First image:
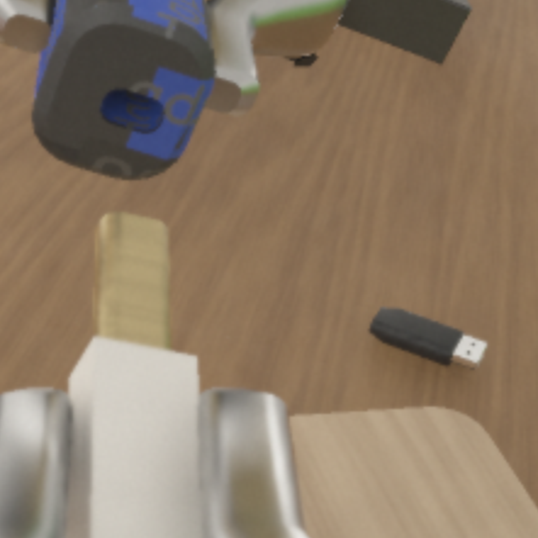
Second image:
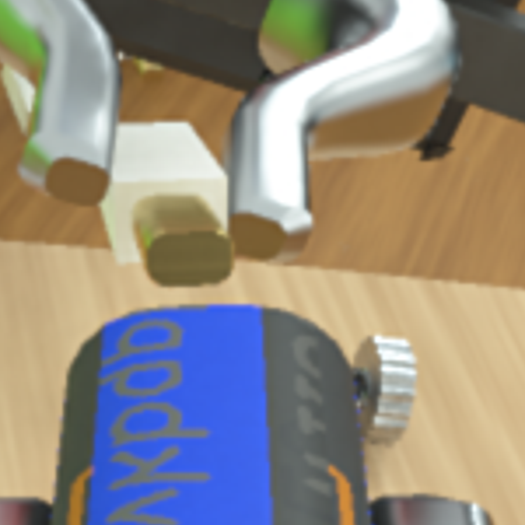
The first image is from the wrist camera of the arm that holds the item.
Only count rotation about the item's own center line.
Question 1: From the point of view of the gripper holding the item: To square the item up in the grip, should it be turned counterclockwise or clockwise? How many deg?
Counterclockwise, 20°
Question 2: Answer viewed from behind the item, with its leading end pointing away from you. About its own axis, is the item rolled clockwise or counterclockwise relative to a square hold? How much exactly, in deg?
Clockwise, 20°
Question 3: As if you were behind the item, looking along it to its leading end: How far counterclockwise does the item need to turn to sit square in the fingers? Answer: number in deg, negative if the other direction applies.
20
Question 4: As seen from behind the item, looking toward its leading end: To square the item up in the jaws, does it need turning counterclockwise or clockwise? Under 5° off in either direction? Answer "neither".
Counterclockwise
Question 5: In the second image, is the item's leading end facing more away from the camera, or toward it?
Toward
